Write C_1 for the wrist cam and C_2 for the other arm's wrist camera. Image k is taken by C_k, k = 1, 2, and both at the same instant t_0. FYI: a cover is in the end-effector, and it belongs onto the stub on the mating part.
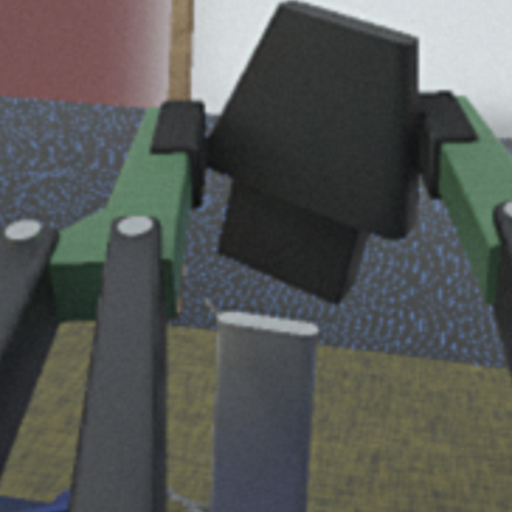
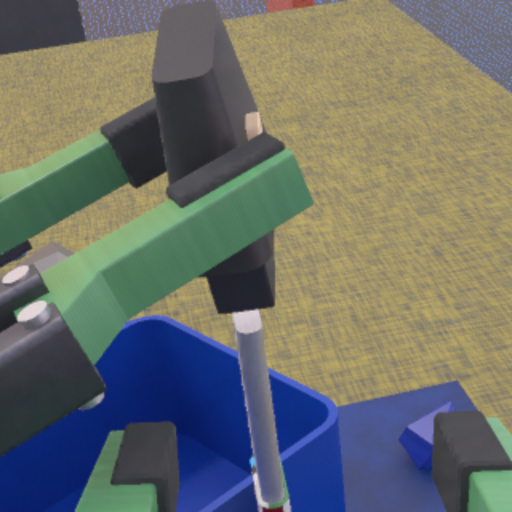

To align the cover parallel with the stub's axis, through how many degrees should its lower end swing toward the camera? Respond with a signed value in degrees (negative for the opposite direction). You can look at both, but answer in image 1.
+9
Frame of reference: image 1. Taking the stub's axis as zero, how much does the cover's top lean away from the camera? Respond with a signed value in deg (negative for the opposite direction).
-9
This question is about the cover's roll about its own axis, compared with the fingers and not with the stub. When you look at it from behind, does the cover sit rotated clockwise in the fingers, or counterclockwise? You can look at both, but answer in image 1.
clockwise
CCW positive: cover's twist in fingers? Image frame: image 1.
-26°
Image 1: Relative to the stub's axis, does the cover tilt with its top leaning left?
no
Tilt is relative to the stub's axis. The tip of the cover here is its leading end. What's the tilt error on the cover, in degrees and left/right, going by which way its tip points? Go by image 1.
10° left
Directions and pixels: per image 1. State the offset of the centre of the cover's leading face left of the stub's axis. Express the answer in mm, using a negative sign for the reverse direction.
-3.0
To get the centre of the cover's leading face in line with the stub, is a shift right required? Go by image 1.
no
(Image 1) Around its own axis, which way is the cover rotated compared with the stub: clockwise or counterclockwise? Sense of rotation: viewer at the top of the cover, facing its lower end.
clockwise
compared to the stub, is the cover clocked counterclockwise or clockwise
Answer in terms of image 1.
clockwise
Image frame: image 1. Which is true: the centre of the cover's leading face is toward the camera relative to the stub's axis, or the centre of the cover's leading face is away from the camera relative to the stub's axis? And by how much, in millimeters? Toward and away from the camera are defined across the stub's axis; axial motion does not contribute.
away, 0.9 mm
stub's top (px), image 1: (267, 322)
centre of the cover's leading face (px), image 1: (285, 268)
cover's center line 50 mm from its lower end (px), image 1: (347, 23)
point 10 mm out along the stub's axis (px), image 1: (270, 273)
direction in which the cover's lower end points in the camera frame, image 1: [-0.22, 0.94, 0.26]
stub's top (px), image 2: (244, 308)
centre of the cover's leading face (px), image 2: (247, 268)
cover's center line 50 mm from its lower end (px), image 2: (186, 41)
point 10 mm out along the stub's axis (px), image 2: (239, 267)
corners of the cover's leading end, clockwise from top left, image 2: (221, 232), (274, 224), (275, 308), (217, 316)
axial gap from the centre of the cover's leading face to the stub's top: 11.0 mm
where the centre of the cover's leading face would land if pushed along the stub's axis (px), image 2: (253, 314)
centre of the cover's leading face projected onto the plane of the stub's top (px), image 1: (282, 321)
